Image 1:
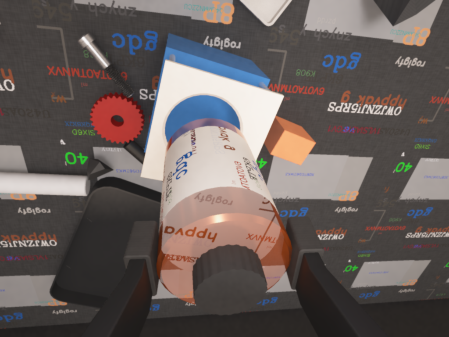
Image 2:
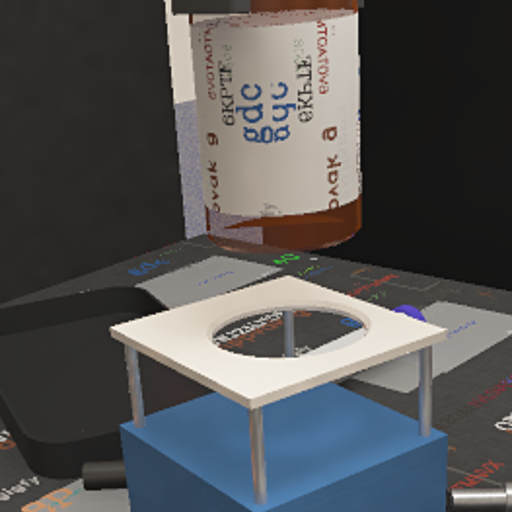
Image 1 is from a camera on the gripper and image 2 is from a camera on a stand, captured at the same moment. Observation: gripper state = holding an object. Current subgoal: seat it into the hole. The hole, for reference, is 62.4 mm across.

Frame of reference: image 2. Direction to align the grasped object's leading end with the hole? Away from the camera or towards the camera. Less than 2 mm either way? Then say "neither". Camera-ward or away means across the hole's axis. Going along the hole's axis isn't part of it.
neither
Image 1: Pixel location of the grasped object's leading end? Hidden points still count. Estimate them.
(207, 156)
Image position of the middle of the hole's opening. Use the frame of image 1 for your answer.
(203, 133)
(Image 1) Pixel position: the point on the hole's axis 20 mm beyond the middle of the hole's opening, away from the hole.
(205, 144)
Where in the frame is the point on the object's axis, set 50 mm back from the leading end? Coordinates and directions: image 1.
(215, 201)
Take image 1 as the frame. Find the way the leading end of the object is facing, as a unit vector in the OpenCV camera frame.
[-0.13, -0.54, 0.83]
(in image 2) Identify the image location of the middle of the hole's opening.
(288, 326)
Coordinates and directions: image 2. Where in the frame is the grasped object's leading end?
(284, 233)
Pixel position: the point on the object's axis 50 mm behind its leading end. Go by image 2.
(277, 97)
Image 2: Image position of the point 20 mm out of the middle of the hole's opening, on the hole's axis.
(286, 278)
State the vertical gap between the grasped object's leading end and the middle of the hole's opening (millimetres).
38.0 mm
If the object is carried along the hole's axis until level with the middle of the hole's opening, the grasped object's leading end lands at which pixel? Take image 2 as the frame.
(288, 326)
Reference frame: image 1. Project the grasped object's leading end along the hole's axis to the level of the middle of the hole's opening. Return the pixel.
(203, 133)
